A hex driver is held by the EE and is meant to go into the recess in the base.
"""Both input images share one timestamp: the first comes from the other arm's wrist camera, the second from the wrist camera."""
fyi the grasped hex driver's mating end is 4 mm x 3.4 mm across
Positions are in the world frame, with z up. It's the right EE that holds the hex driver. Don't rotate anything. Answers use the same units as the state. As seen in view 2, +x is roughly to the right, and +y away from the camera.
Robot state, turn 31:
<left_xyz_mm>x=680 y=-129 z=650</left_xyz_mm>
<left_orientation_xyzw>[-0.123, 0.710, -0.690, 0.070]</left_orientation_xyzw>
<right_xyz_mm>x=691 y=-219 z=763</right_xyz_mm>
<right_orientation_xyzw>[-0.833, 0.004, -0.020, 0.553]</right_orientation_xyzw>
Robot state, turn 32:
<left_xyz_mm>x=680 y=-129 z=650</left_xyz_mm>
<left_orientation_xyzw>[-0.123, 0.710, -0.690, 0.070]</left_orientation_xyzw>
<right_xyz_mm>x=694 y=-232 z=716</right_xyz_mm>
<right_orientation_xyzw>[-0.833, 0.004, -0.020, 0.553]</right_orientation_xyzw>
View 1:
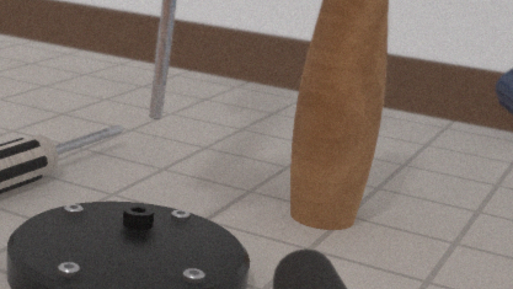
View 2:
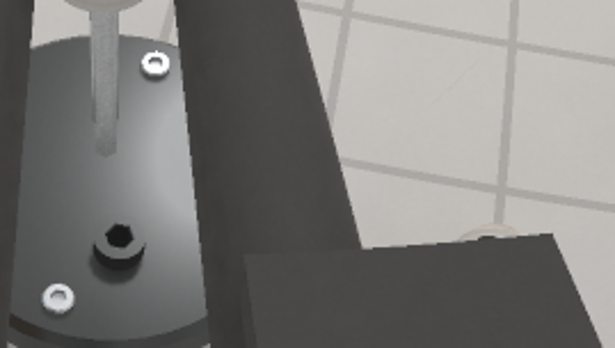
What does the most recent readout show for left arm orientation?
[-0.123, 0.710, -0.690, 0.070]
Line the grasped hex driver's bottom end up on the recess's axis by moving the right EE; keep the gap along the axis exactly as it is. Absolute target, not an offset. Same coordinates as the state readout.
x=697 y=-233 z=716
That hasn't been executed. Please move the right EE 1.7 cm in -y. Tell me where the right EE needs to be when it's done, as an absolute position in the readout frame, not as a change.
x=694 y=-249 z=716
